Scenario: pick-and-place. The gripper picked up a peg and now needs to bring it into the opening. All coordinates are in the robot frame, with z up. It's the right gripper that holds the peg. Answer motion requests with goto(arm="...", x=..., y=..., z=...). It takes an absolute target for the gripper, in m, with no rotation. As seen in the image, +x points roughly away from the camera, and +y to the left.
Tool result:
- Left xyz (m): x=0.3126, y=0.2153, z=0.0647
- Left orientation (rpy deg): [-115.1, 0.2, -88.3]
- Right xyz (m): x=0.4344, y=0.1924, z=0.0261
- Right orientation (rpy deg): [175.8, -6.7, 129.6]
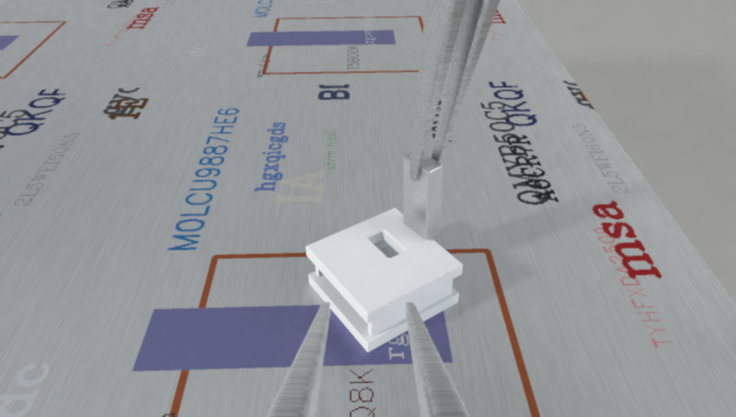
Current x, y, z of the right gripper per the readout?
x=0.4344, y=0.1924, z=0.0261
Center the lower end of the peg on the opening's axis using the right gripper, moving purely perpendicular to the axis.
goto(arm="right", x=0.4237, y=0.2105, z=0.0261)
